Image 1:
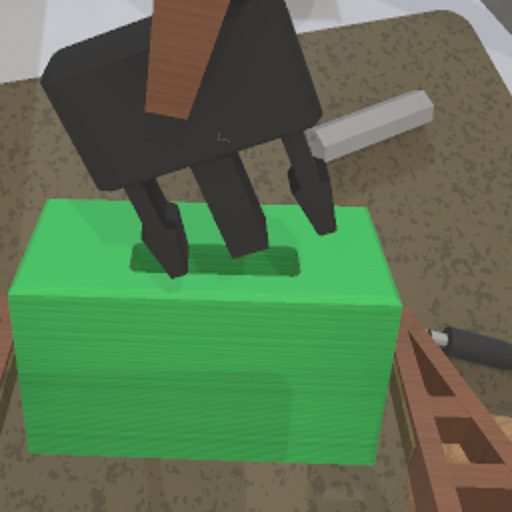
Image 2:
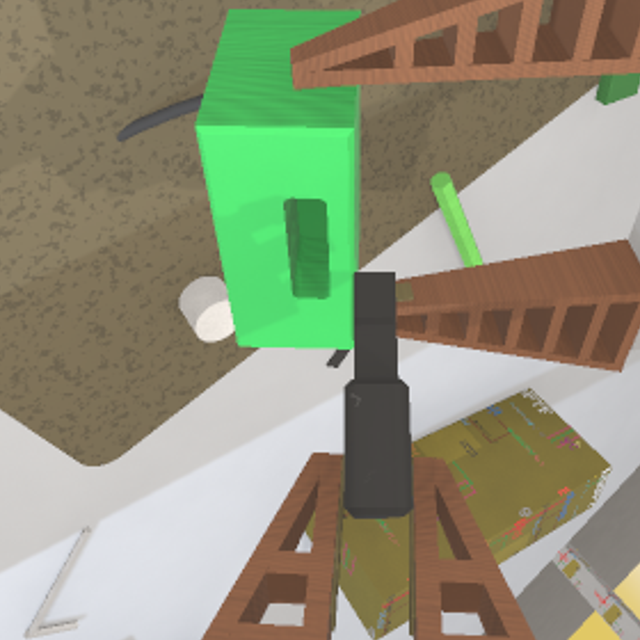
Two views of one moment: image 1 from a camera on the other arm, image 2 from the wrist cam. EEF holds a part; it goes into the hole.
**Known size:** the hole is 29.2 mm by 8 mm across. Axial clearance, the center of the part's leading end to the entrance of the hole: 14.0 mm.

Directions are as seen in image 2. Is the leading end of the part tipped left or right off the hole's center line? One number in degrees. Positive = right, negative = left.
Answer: -3
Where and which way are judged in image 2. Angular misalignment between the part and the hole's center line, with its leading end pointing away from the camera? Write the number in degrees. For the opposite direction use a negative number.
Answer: -22
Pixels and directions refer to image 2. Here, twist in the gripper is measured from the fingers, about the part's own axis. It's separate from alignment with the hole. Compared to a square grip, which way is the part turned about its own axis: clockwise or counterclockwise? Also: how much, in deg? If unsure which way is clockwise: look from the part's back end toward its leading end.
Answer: 1 deg clockwise
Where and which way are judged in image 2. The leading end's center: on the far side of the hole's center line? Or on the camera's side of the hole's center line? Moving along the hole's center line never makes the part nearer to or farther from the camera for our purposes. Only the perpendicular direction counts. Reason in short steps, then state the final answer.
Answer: Image 2: leading end at (373, 294), hole at (308, 252)
Image 1: leading end at (250, 240), hole at (214, 258)
Let g be the gap along the axis, d the offset away from image 2's camera, and s the offset to the right in image 2
s ≈ 12.5 mm
In image 2 it looks 6.3 mm out along the axis: 0.75 g + 0.66 d - 0.04 s = 6.3
In image 1 it looks 5.2 mm across the axis (right is positive): -1.0 d - 0.04 s = 5.2
Solving: g = 14.1 mm, d = -5.7 mm
So: Camera's side
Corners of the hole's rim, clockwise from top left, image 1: (133, 242), (296, 246), (301, 276), (128, 272)
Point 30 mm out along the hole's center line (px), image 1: (219, 102)
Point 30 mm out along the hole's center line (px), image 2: (294, 387)
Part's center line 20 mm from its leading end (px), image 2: (375, 410)
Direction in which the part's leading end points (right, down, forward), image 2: [-0.01, -0.92, 0.40]
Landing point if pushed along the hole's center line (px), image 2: (374, 236)
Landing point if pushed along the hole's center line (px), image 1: (246, 313)
